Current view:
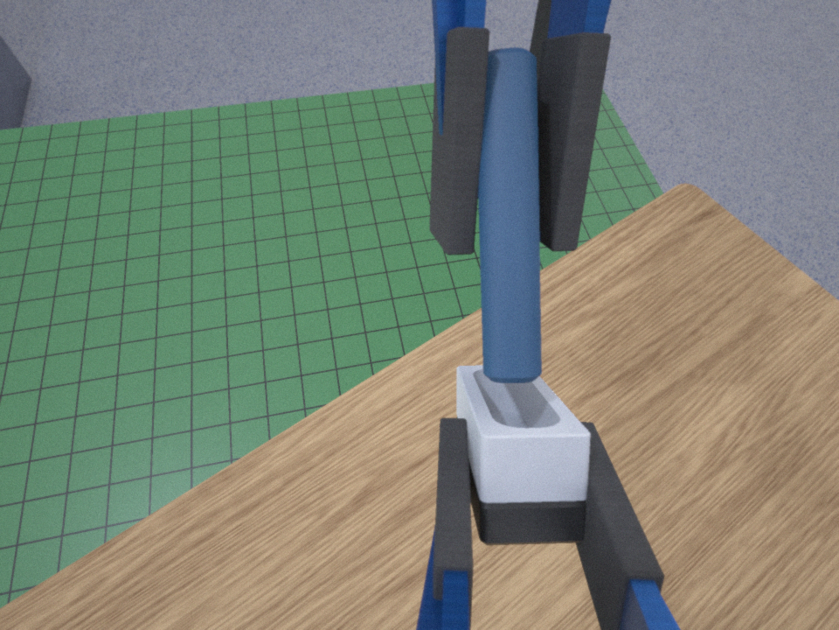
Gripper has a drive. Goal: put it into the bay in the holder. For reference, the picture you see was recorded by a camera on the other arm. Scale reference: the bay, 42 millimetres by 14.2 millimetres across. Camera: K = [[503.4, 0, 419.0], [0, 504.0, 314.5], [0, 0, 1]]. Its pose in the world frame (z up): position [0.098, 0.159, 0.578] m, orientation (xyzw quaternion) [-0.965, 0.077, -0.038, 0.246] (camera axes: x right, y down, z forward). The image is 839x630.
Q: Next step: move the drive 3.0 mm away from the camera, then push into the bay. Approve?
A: Not yet. That move goes the wrong way. Tilt the drive's back end 2° right and 5° towards the camera, pivoting on its tip. Twist it 9° counterclockwise, as seen from its back end. Shift the drive 3.0 mm towards the camera. Then guide it straight in.

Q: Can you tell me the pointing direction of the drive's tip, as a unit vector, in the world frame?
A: [-0.08, -0.83, -0.56]

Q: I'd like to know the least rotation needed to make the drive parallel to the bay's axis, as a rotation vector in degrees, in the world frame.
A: [5, 0, -1]

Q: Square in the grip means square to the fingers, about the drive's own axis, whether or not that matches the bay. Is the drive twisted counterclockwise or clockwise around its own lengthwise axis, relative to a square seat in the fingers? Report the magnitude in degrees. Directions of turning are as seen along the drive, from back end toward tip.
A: Clockwise, 17°
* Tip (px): (508, 365)
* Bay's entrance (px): (510, 393)
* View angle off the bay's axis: 71°
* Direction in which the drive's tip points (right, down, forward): [0.04, 0.99, 0.09]
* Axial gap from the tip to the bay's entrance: 5.9 mm
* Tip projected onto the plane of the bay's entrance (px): (508, 388)
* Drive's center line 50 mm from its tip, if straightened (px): (513, 151)
